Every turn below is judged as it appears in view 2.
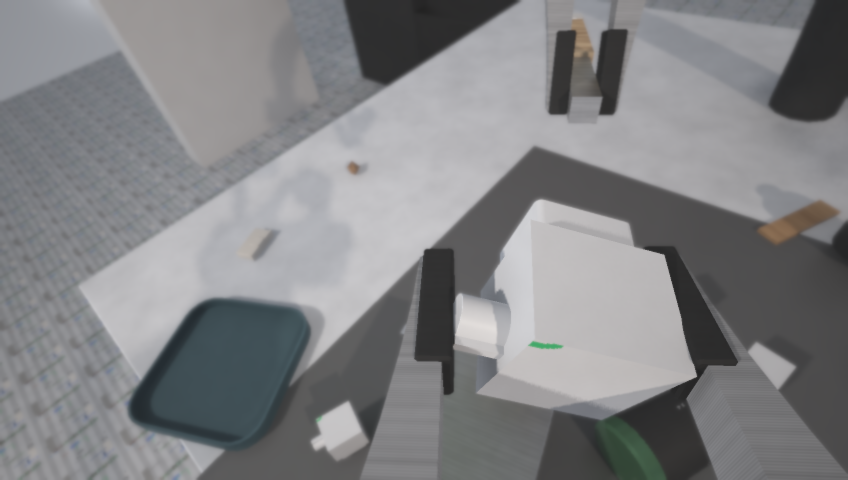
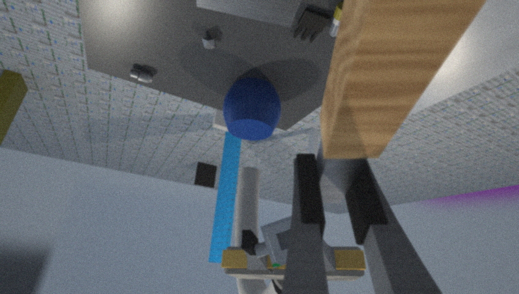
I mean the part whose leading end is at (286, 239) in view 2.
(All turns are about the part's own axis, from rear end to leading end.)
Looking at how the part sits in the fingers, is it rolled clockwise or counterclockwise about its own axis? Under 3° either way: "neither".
counterclockwise
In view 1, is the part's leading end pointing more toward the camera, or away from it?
away
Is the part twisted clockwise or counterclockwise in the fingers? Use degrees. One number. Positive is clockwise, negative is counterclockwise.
-18
